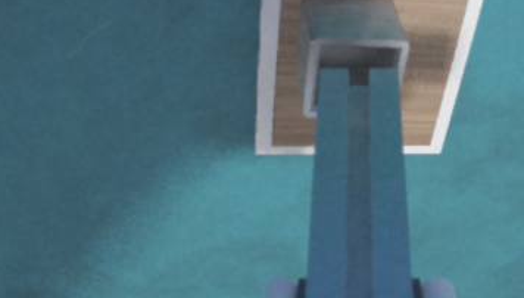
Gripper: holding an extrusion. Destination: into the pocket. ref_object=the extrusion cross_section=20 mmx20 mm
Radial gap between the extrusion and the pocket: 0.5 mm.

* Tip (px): (359, 98)
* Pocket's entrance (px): (354, 80)
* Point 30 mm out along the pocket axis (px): (371, 153)
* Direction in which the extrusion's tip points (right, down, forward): [0.00, -0.73, 0.68]
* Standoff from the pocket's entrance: 12.6 mm
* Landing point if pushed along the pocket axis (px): (352, 70)
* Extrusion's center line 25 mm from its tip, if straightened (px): (374, 164)
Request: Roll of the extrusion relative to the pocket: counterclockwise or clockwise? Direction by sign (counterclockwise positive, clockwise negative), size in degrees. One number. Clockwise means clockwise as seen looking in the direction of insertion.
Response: 8
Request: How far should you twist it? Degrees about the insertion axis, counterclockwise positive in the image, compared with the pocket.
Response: -8
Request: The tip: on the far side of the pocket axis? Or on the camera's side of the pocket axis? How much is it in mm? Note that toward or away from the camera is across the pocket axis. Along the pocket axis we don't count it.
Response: 3.7 mm to the camera's side
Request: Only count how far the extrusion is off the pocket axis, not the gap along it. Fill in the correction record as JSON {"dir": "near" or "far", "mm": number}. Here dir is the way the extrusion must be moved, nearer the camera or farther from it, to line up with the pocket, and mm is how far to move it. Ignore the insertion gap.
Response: {"dir": "far", "mm": 3.7}
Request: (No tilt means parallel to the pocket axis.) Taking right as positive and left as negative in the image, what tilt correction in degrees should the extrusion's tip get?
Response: -8°
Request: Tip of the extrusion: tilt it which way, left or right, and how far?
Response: 8° to the left
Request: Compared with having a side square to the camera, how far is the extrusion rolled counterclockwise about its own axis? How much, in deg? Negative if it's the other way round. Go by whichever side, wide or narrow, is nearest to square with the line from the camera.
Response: 0
